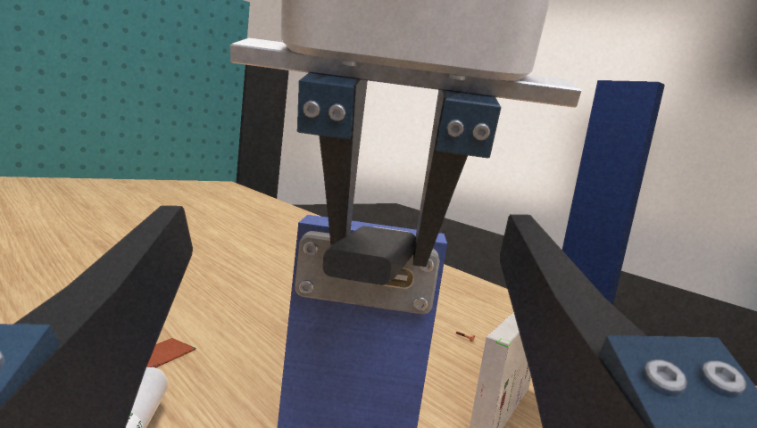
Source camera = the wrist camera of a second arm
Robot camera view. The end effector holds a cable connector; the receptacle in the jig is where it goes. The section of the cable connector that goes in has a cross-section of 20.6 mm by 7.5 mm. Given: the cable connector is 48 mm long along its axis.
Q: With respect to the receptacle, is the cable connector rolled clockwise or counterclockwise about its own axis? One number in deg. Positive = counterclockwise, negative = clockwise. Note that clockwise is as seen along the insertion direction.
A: 3
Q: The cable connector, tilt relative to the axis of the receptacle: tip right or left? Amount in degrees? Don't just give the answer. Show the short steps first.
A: Tip at [390, 237]
30 mm back along its center line: [371, 254]
If it were straight, that would be at [387, 256]
The difference has a component of 16.3 px left
At about 2.76 px/mm, that's 16.3 / 2.76 = 5.9 mm
Its tail end leans asin(5.9 / 30) = 11° that way, so its tip points right
Answer: 11° right
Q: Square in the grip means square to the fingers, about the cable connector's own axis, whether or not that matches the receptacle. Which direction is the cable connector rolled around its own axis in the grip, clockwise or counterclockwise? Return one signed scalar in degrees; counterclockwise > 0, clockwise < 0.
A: 3
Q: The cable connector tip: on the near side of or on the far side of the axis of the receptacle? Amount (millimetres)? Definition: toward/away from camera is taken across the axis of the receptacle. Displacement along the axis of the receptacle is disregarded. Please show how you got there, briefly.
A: Tip at [390, 237], receptacle at [388, 276]
Gap along the axis ≈ 2.1 mm
Pushed straight in, it lands at [390, 236]
Its miss has a component of 39.5 px to the near side
Scale that way ≈ 2.25 px/mm
Offset = 39.5 / 2.25 = 17.6 mm
Answer: 17.6 mm to the near side
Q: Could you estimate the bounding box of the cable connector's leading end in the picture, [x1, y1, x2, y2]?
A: [366, 226, 414, 248]
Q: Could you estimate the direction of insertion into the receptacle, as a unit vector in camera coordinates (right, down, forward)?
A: [0.06, -0.18, 0.98]
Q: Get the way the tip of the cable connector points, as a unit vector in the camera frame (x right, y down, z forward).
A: [0.25, -0.16, 0.95]
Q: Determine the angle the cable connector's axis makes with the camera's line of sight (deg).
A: 18
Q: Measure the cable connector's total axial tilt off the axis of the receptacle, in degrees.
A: 11
